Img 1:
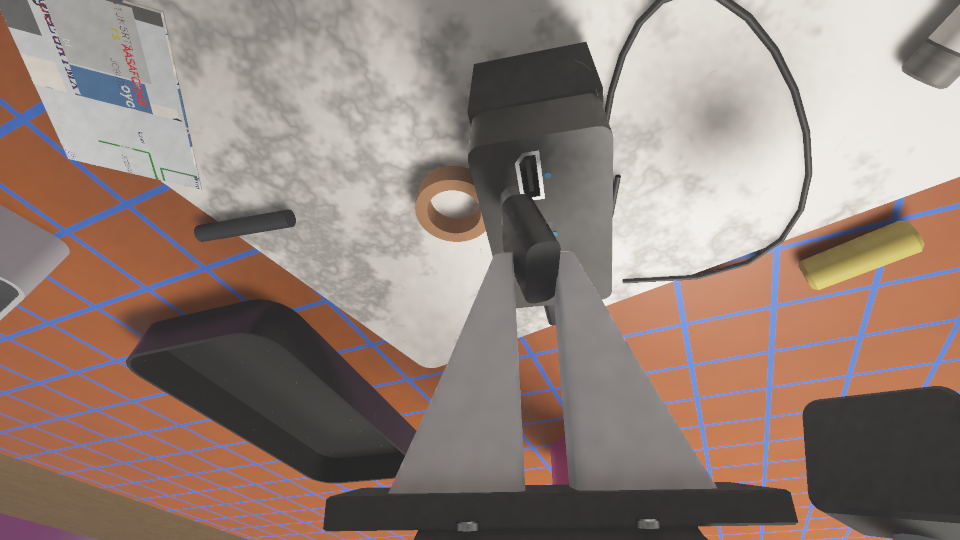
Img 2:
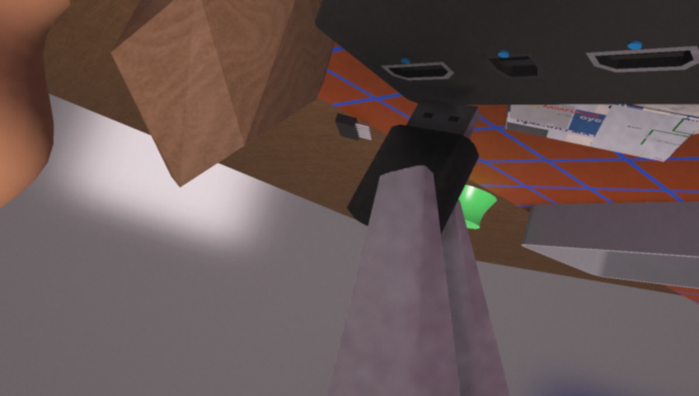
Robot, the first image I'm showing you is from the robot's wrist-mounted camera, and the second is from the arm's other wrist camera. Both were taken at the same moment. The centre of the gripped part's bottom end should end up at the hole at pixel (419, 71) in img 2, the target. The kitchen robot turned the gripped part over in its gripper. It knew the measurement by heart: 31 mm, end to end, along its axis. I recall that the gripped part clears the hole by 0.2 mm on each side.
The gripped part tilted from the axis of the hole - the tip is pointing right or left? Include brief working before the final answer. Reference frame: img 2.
Tip at [451, 108]
10 mm back along its center line: [432, 144]
If it were straight, that would be at [439, 151]
The difference has a component of 8.5 px left
At about 4.67 px/mm, that's 8.5 / 4.67 = 1.8 mm
Its tail end leans asin(1.8 / 10) = 10° that way, so its tip points right
Answer: Right
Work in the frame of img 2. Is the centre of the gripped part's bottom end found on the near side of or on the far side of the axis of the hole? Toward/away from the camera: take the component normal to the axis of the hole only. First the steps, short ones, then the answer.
Img 2: tip at [451, 108], hole at [419, 71]
Img 1: tip at [507, 207], hole at [529, 177]
Let g be the gap along the axis, d the offset away from img 2's camera, and s the offset to the right in img 2
s ≈ 9.0 mm
In img 2 it looks 5.7 mm out along the axis: 0.92 g + 0.39 d - 0.01 s = 5.7
In img 1 it looks -7.0 mm across the axis (right is positive): -0.82 d - 0.57 s = -7.0
Solving: g = 5.3 mm, d = 2.3 mm
Answer: Far side
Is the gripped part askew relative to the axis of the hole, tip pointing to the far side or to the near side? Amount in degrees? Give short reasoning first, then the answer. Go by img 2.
If it were straight, the gripped part would be seen about 70° from end-on
It's seen about 57° from end-on
Its tail end leans 70 - 57 = 13° to the near side, so its tip points to the far side
Answer: Far side, 13°
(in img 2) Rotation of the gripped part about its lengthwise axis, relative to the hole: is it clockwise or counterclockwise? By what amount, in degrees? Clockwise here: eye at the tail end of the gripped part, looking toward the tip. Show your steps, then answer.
Across its tip, its midline runs from [423, 105] to [480, 112]
Matched to the hole, that would run from [425, 108] to [479, 109]
So it's rolled about 9° clockwise
Answer: Clockwise, 9°
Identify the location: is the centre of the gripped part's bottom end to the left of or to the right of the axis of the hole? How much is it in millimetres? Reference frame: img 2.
Right, 9.0 mm
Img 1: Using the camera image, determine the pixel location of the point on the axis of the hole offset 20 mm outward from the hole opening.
[532, 220]
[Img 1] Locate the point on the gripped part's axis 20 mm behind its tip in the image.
[528, 248]
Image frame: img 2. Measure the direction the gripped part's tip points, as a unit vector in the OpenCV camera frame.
[0.46, -0.82, 0.35]
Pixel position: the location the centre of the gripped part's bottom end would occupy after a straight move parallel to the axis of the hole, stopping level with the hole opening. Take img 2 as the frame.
[457, 86]
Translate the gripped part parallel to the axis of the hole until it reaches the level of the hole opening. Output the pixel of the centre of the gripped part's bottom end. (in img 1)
[507, 196]
